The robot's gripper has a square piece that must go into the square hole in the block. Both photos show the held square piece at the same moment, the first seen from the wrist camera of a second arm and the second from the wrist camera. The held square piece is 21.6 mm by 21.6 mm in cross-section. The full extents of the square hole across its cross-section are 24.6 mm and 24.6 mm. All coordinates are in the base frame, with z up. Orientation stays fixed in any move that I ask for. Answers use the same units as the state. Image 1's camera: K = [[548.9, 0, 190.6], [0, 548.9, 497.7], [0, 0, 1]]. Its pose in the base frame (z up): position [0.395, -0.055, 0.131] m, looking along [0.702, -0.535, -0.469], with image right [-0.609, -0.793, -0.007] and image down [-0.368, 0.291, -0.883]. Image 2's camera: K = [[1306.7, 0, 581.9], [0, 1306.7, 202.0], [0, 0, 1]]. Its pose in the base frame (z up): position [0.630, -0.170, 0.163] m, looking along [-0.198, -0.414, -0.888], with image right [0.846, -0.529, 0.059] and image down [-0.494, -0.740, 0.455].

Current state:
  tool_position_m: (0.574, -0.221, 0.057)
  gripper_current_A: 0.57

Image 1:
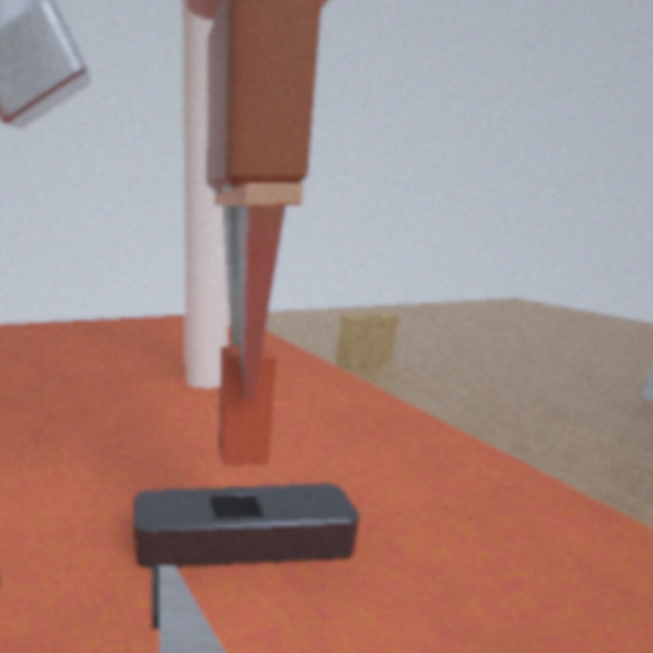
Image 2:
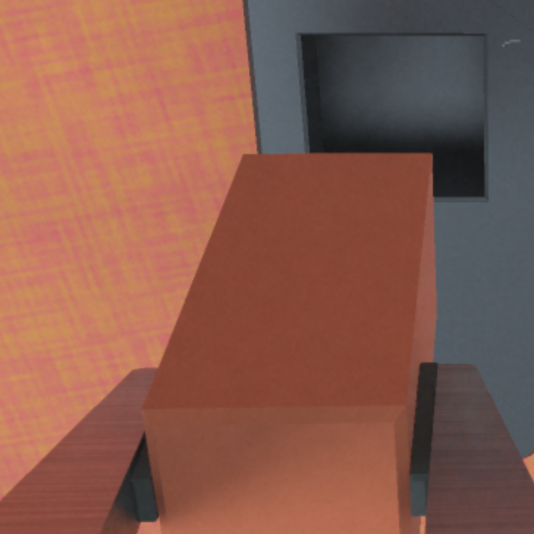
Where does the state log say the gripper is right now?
(0.574, -0.221, 0.057)
